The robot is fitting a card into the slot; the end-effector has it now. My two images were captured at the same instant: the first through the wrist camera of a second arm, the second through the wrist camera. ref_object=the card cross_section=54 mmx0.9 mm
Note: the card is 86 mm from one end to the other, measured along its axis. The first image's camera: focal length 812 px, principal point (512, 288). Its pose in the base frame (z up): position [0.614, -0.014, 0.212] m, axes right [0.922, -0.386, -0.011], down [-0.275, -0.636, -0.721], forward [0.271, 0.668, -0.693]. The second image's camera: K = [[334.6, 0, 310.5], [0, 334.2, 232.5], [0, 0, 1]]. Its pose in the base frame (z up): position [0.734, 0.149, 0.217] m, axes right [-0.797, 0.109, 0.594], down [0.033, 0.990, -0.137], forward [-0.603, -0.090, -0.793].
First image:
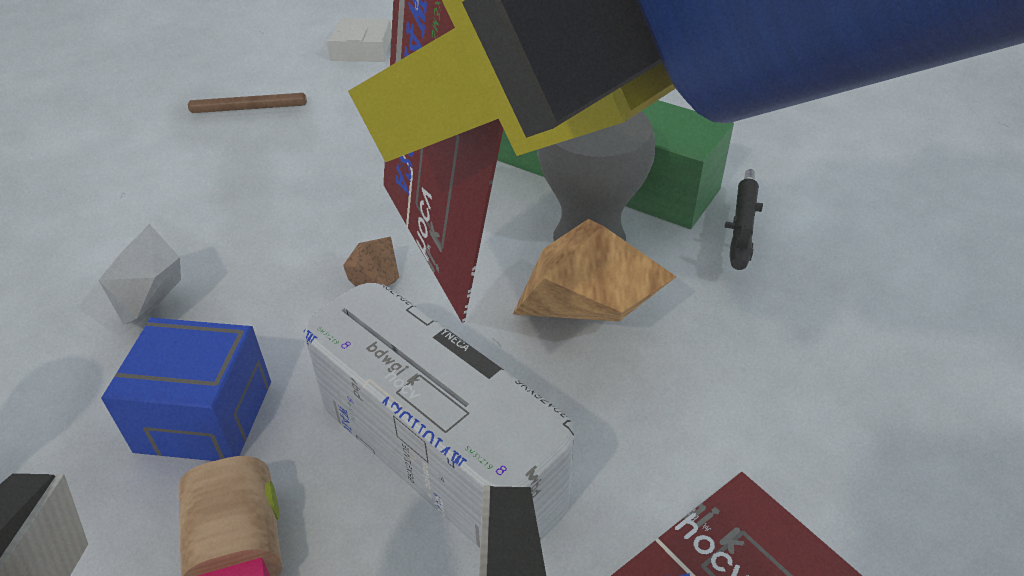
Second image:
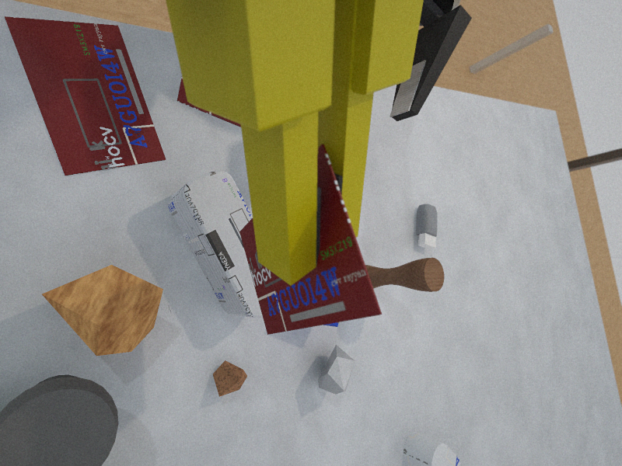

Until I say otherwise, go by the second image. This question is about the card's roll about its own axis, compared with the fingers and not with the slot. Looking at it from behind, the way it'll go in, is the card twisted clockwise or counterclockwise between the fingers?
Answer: clockwise
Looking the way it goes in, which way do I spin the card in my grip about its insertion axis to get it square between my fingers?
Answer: Counterclockwise
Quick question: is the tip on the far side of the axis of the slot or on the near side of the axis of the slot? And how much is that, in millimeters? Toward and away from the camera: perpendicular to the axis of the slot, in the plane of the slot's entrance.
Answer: near side, 12.5 mm
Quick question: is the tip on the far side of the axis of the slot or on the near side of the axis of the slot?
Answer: near side
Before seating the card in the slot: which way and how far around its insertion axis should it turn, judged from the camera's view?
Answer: counterclockwise 18°
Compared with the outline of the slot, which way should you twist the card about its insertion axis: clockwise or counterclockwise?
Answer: Twist it counterclockwise.
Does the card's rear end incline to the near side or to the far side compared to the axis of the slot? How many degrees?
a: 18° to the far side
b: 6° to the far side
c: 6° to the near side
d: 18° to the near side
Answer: c
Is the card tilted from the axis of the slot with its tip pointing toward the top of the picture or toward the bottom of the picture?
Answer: down
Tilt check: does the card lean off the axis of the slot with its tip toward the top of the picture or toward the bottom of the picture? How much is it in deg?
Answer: down, 11°
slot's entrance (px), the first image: (401, 354)
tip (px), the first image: (421, 250)
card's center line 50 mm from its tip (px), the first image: (437, 110)
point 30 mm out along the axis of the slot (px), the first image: (389, 279)
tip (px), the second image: (253, 281)
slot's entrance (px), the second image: (250, 259)
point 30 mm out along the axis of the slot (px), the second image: (276, 255)
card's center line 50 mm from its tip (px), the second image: (297, 256)
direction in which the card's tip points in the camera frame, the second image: [-0.47, 0.31, 0.82]
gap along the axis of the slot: 26.1 mm
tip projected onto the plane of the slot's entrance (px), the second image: (232, 282)
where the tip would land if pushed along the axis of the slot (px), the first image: (429, 314)
